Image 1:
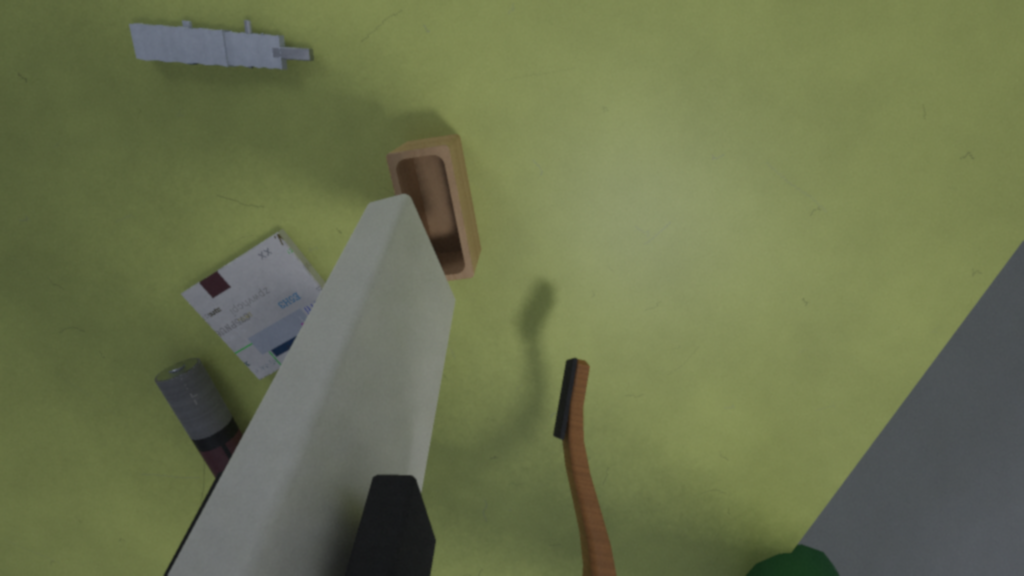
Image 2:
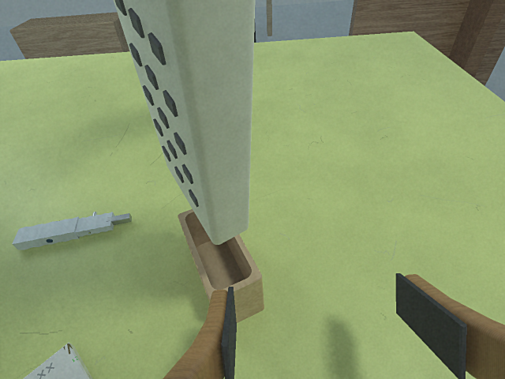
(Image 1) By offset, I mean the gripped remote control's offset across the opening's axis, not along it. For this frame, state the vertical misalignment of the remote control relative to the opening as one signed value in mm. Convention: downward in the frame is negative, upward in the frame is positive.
-2.4 mm
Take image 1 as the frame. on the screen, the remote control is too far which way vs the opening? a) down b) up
a
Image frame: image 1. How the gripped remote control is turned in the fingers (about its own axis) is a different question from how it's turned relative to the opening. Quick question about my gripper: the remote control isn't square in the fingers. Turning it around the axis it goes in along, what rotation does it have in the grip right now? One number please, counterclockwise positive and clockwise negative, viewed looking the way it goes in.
13°
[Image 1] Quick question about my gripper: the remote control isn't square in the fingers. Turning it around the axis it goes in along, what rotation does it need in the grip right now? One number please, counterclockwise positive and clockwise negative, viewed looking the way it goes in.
-13°
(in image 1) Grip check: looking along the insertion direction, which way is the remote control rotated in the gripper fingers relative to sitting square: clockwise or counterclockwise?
Counterclockwise
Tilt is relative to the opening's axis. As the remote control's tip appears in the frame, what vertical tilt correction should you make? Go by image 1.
Tip tilted down
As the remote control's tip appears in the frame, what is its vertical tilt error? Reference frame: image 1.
Tip tilted up
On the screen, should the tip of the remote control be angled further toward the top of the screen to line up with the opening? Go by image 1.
No
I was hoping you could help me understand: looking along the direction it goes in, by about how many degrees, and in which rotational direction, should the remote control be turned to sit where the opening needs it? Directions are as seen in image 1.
7° clockwise
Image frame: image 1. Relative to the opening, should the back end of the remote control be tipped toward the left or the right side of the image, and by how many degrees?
Toward the left side, 2 degrees
